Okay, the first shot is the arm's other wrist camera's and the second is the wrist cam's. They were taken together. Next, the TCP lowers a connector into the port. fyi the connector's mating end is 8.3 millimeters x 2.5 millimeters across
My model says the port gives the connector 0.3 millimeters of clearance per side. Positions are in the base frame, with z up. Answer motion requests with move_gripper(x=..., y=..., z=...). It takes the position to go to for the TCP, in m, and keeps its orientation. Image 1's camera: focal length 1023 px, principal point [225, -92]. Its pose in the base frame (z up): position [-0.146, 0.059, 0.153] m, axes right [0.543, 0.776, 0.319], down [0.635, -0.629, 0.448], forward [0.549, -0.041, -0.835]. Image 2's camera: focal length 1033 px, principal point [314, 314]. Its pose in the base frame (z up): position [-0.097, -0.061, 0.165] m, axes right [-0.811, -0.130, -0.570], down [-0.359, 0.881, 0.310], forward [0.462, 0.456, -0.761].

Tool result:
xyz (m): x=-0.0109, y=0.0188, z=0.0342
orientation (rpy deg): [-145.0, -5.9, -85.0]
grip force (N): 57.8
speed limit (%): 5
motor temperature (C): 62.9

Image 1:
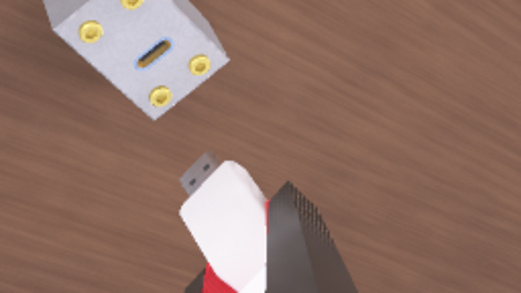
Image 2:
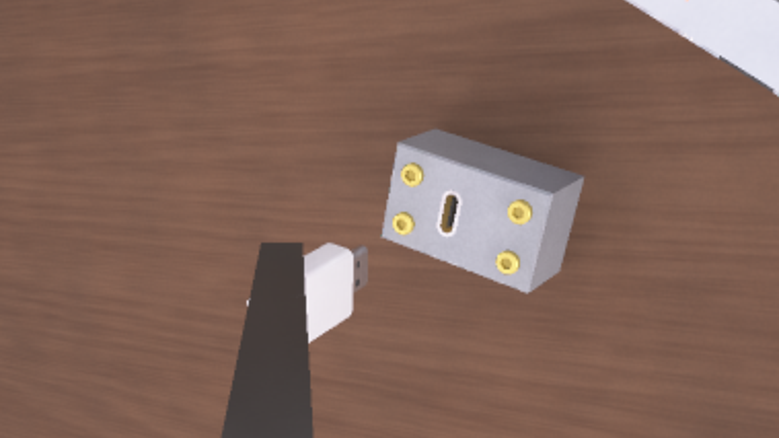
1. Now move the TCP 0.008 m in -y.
move_gripper(x=-0.0109, y=0.0108, z=0.0342)

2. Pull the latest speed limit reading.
5%

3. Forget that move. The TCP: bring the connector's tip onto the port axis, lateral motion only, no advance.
move_gripper(x=-0.0080, y=0.0195, z=0.0342)
